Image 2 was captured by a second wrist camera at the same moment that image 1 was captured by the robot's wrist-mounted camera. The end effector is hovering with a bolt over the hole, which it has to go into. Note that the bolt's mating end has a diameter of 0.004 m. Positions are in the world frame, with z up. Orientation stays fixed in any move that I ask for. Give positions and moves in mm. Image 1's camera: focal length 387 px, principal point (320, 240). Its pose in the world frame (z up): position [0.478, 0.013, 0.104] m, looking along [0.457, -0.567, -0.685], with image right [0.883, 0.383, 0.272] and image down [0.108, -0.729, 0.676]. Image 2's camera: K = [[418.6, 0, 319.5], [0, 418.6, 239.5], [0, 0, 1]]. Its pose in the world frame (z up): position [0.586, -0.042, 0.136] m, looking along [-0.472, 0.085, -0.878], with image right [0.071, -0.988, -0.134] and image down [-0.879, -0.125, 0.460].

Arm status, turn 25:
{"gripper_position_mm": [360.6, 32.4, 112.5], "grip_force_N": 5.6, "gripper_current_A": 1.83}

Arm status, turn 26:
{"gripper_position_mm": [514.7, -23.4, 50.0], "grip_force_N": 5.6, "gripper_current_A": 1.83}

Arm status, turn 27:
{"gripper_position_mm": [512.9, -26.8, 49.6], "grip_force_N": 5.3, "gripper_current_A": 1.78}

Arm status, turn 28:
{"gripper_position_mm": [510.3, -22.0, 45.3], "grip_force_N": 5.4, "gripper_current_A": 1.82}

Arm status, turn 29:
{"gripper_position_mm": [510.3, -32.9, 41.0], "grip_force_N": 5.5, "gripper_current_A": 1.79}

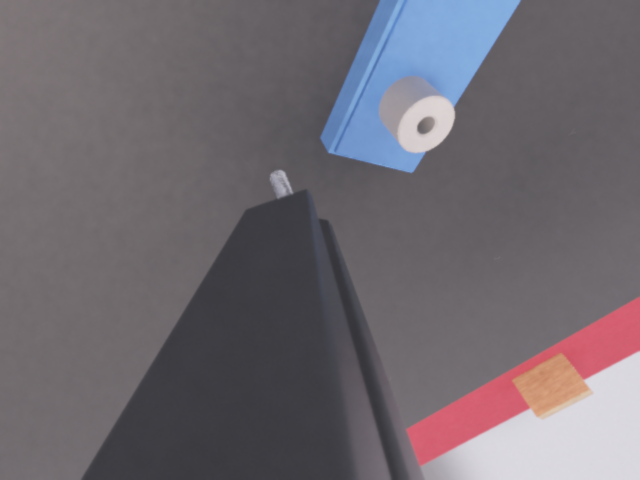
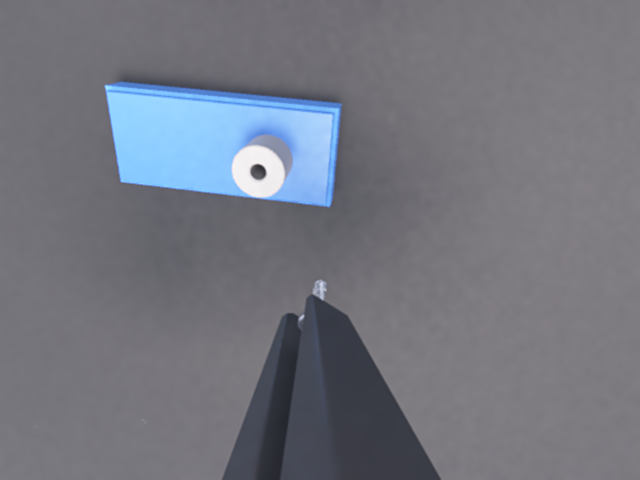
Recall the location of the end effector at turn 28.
[510.3, -22.0, 45.3]
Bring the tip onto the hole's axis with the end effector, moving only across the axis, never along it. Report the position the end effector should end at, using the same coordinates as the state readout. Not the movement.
[544.2, -11.7, 41.0]
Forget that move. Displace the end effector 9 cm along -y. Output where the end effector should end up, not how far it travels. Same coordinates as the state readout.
[510.3, -122.9, 41.0]
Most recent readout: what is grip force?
5.5 N
